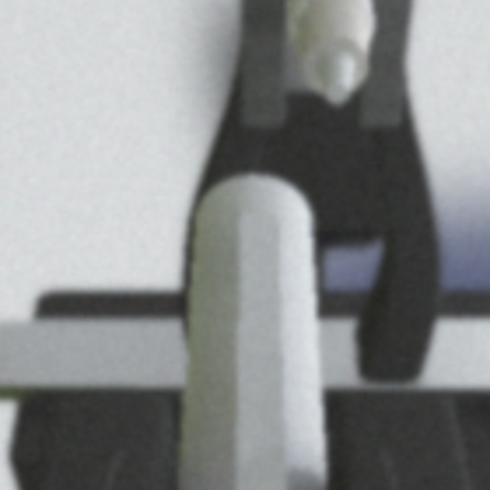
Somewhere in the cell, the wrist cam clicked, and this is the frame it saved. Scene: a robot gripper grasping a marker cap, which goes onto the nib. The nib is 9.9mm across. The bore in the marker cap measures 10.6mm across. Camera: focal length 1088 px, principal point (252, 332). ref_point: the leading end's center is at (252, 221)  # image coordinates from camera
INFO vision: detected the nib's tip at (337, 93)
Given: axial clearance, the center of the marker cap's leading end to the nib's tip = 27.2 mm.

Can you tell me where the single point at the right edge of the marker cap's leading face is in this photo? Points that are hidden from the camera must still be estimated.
(309, 218)
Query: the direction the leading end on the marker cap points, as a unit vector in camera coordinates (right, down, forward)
[0.00, -0.67, 0.74]
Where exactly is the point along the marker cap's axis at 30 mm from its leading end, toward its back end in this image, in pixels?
(252, 416)
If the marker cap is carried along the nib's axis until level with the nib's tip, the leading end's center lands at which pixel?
(252, 88)
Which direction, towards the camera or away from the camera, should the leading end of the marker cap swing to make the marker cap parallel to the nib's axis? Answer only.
towards
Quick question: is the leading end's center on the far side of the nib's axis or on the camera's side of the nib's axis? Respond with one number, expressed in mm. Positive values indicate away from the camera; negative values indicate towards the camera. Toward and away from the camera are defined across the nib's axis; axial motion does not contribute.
-1
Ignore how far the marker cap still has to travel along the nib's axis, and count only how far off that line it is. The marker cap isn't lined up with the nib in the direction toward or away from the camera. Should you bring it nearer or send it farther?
Farther
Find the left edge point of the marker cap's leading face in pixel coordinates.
(196, 224)
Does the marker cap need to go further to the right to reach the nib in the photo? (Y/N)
Y
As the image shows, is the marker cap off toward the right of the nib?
No
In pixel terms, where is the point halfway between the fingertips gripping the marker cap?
(252, 471)
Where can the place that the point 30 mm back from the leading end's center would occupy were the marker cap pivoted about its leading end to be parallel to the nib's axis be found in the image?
(253, 427)
